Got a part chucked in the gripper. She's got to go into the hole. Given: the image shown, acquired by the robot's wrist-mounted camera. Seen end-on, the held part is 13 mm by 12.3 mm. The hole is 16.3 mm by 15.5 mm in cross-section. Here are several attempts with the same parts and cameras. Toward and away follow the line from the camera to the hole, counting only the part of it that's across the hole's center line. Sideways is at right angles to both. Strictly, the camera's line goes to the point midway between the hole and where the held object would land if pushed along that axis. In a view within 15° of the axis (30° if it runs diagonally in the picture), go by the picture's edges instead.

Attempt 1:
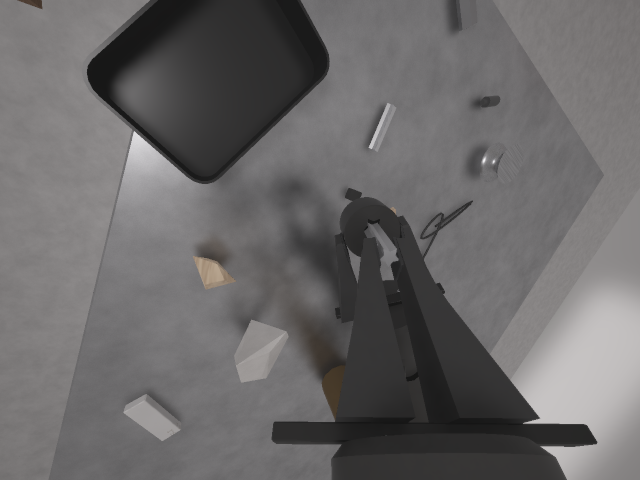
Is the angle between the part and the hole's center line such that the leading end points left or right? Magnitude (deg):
3 deg right
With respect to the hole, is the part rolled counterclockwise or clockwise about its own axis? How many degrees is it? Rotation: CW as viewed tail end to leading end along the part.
0 deg
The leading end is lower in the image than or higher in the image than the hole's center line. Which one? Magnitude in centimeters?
0.17 cm lower
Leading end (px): [372, 229]
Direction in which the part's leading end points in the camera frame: [0.01, -0.35, 0.94]
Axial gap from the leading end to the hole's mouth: 0.10 cm

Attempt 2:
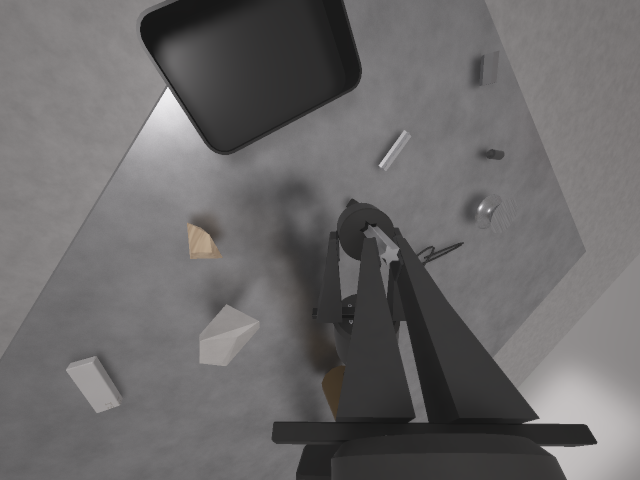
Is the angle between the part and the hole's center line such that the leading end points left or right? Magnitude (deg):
0 deg
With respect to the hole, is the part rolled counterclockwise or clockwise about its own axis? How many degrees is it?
0 deg
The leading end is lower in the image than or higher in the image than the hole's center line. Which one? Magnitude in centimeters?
0.00 cm
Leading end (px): [371, 231]
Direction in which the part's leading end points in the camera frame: [0.00, -0.29, 0.96]
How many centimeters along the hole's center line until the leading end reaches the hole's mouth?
Can't tell exactly at this size: roughly 0.00 to 2.10 cm. A closer look would help.

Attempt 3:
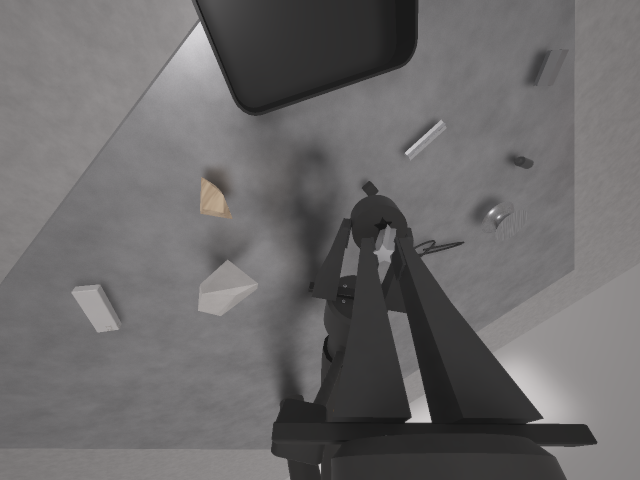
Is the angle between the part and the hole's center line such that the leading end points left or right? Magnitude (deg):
9 deg right
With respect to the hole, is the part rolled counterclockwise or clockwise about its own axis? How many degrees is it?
0 deg
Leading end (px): [388, 232]
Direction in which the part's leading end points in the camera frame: [0.31, -0.28, 0.91]
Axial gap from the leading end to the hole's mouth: 1.24 cm
